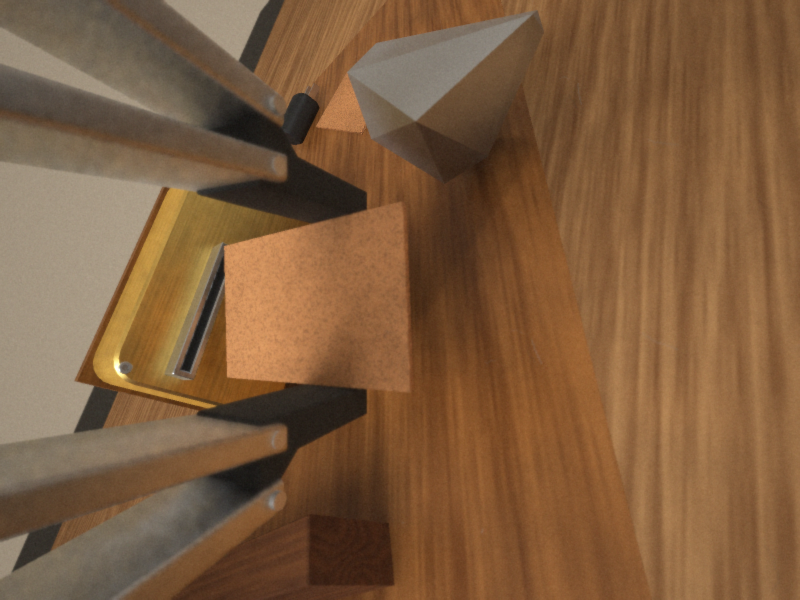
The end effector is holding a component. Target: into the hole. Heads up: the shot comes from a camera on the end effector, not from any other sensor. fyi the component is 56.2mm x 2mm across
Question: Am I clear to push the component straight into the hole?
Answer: Not yet. Swing the component's back end 6° toward the top of the picture and 7° toward the viewer, pivoting on its tip. Roll it 22° clockwise, as seen from its back end. Shift the component 4 mm toward the top of the picture and 2 mm toward the viewer. Then slide it straight in.

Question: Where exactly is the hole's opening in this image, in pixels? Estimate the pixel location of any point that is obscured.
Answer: (209, 307)

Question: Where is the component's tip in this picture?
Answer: (227, 311)

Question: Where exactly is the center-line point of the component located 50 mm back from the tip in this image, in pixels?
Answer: (303, 304)

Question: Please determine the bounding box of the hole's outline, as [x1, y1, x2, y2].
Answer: [181, 249, 233, 372]

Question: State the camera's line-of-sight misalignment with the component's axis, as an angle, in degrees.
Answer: 31°

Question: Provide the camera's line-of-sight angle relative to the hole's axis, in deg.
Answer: 22°

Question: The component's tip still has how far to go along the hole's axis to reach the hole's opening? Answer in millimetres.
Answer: 13 mm

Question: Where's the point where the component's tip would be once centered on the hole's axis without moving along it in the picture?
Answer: (220, 304)

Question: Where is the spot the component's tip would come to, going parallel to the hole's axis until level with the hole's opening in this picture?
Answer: (215, 314)
